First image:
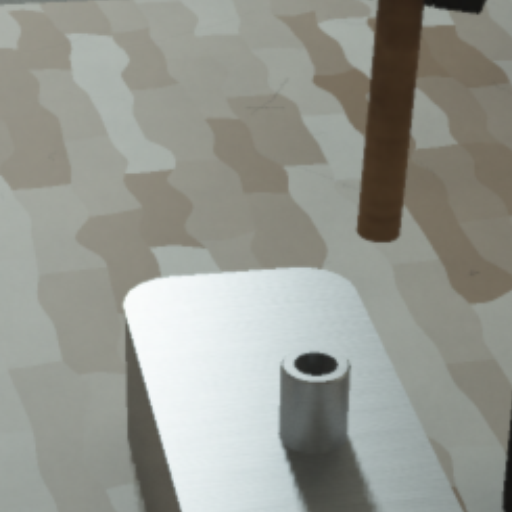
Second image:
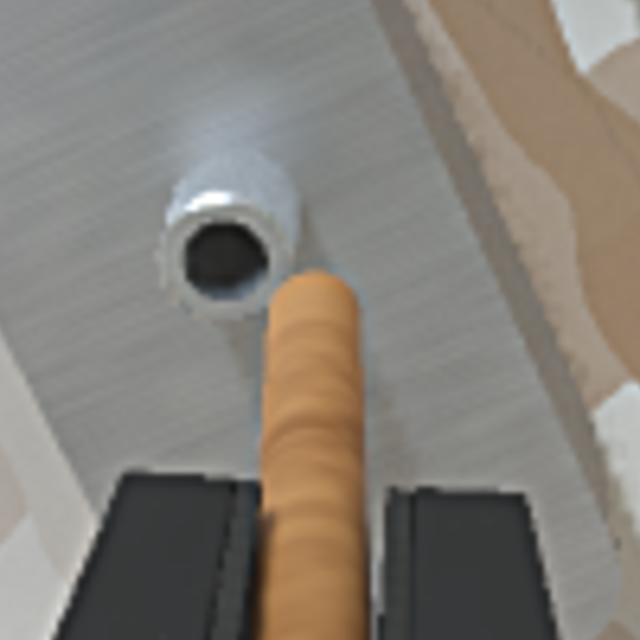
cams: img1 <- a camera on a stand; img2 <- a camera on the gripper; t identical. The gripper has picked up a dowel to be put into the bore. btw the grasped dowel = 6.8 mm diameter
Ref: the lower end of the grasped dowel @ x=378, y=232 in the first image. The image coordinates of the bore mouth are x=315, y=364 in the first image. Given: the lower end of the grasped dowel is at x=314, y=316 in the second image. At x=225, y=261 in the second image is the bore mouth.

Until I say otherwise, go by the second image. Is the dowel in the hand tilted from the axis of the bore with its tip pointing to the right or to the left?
left
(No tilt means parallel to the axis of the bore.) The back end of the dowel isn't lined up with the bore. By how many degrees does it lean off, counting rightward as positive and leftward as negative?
+2.1°
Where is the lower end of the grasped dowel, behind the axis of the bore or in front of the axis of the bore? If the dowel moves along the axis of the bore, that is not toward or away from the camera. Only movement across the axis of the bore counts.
in front
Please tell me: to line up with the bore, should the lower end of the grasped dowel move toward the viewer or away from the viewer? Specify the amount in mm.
away, 5.2 mm
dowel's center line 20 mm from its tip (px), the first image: x=389, y=116
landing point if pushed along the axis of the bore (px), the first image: x=371, y=358
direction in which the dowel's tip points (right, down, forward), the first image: [-0.12, 0.84, 0.53]
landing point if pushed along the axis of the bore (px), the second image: x=326, y=218
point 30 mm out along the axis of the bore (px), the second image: x=194, y=396
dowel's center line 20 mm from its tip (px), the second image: x=313, y=419
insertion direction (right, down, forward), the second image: [0.02, -0.32, 0.95]
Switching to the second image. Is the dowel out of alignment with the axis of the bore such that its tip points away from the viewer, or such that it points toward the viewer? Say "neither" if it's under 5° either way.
neither
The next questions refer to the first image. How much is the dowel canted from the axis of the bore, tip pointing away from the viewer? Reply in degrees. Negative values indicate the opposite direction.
0.3
